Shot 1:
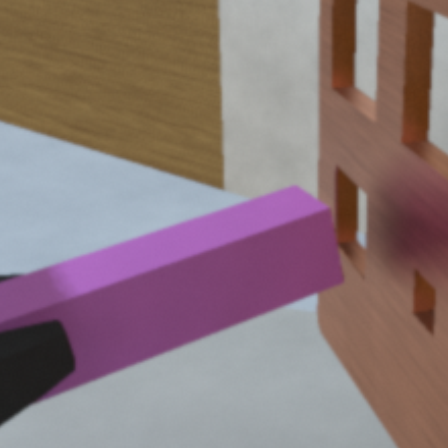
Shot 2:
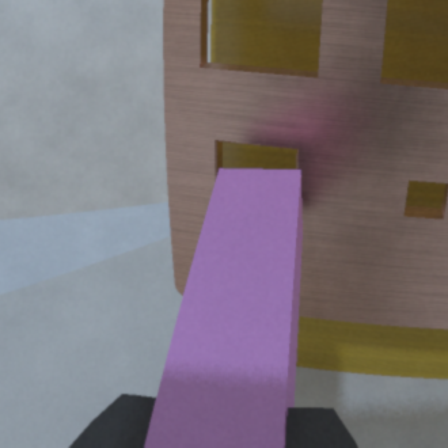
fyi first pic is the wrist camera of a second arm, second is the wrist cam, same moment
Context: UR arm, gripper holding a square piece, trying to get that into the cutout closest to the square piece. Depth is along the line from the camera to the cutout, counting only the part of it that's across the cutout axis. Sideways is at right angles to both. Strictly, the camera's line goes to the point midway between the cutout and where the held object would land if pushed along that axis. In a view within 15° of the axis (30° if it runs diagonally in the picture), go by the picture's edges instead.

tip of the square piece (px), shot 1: [320, 232]
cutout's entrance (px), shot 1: [349, 221]
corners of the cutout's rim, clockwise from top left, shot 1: [336, 166], [366, 196], [364, 278], [335, 243]
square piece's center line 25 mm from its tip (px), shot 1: [221, 268]
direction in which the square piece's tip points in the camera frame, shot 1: [0.84, -0.30, 0.45]
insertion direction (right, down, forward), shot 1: [0.90, -0.10, 0.42]
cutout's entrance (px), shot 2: [255, 183]
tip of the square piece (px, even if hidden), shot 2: [262, 200]
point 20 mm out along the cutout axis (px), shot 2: [235, 219]
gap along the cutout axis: 8.8 mm
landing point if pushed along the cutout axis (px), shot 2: [269, 185]
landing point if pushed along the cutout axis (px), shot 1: [355, 227]
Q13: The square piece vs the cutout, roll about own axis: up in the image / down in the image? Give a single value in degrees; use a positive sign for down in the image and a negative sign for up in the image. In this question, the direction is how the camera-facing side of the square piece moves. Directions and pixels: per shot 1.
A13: -3
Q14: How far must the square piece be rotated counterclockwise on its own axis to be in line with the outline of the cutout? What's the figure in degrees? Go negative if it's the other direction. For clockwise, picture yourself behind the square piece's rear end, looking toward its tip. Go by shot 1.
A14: -3
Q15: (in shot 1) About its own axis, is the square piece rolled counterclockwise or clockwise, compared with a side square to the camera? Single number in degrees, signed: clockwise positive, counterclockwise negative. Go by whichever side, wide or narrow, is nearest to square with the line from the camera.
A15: 26
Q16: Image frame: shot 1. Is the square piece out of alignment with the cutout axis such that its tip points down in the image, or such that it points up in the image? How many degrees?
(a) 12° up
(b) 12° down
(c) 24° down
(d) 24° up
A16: a
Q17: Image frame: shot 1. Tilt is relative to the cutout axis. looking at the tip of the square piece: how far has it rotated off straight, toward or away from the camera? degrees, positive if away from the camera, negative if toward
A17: +2°
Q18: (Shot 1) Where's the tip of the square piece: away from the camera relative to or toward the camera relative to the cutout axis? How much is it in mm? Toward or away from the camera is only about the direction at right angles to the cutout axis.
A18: toward, 3.5 mm
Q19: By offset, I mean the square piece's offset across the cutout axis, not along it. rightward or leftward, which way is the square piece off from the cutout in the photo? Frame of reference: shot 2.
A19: rightward
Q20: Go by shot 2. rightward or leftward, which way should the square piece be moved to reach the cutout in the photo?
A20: leftward
